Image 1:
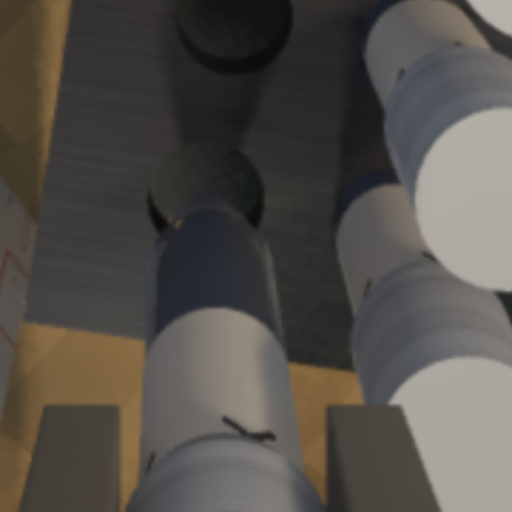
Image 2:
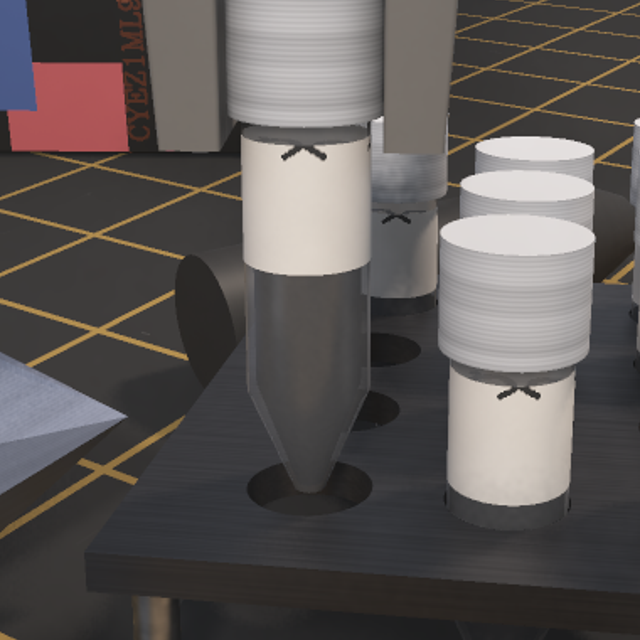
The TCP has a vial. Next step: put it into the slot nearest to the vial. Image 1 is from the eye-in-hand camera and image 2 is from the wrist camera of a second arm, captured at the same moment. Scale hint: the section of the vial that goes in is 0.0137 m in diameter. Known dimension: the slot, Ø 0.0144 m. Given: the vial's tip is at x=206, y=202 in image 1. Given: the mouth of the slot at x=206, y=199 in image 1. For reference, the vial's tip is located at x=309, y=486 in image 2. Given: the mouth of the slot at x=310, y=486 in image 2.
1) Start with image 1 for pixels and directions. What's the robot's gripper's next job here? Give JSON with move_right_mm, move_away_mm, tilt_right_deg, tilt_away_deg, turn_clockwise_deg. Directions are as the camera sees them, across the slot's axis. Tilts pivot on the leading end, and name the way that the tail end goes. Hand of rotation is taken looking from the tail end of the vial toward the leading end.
{"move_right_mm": 0.0, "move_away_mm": -0.3, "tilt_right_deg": 0, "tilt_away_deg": 0, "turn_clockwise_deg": 0}
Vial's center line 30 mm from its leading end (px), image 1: x=217, y=404
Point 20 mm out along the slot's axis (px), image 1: x=213, y=319
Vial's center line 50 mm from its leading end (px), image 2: x=305, y=48
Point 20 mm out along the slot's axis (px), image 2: x=308, y=321
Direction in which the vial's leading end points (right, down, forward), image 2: [-0.02, 0.96, 0.28]
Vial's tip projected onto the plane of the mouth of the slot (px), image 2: x=309, y=487
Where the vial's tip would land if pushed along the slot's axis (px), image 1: x=206, y=202
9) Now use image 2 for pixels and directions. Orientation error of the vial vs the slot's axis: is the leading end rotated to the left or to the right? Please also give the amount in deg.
0 degrees
